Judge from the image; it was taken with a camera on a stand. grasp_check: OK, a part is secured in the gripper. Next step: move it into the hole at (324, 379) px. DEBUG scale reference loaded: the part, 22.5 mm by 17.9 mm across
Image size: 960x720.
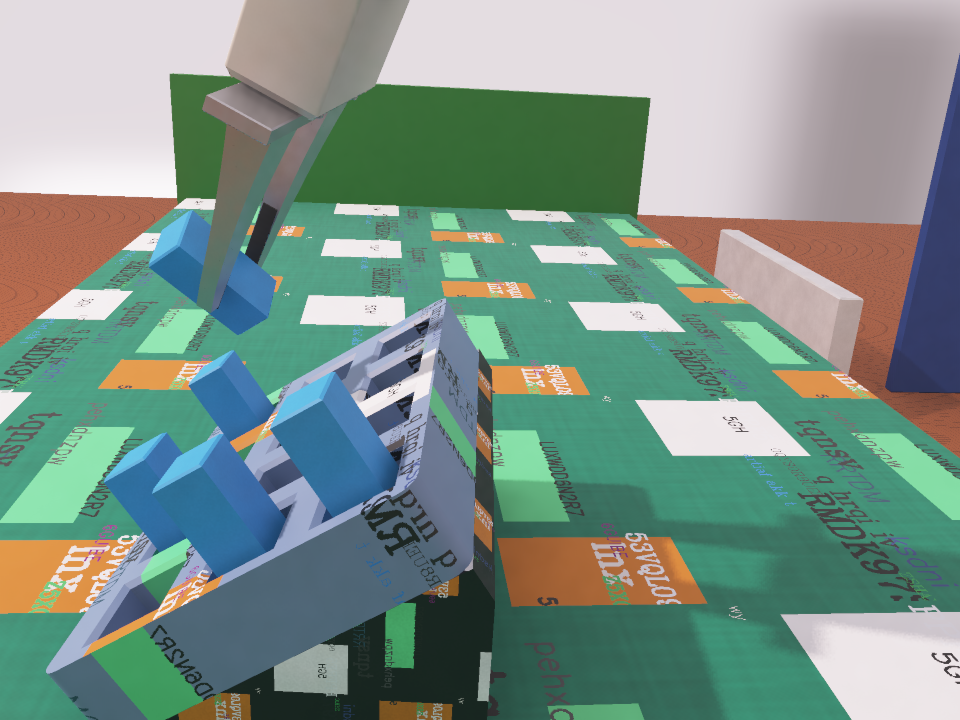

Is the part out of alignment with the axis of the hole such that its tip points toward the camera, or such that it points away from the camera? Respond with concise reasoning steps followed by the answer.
If it were straight, the part would be seen about 83° from end-on
It's seen about 66° from end-on
Its back end leans 83 - 66 = 17° toward the camera, so its tip points away from the camera
Answer: Away

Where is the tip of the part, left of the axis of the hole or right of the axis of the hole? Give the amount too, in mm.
Left, 6.3 mm

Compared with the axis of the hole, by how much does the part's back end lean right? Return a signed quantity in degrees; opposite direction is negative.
-15

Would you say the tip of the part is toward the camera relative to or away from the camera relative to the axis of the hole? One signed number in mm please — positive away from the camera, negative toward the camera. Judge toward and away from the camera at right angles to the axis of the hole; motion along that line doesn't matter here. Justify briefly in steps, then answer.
Tip at (258, 308), hole at (324, 379)
Gap along the axis ≈ 45.5 mm
Pushed straight in, it lands at (317, 395)
Its miss has a component of 9.4 px toward the camera
Scale that way ≈ 0.49 px/mm
Offset = 9.4 / 0.49 = 19.2 mm
Answer: -19.2

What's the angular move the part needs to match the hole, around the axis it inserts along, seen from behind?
14 degrees counterclockwise
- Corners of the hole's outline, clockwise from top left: (307, 380), (352, 355), (342, 378), (294, 405)
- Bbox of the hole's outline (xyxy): [294, 355, 352, 405]
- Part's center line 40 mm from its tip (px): (184, 249)
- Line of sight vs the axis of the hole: 77°
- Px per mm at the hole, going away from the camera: 0.5
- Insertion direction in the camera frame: [0.50, 0.82, 0.29]
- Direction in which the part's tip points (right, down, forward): [0.59, 0.55, 0.59]
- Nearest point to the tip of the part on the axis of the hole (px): (268, 296)
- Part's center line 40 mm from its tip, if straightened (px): (202, 227)
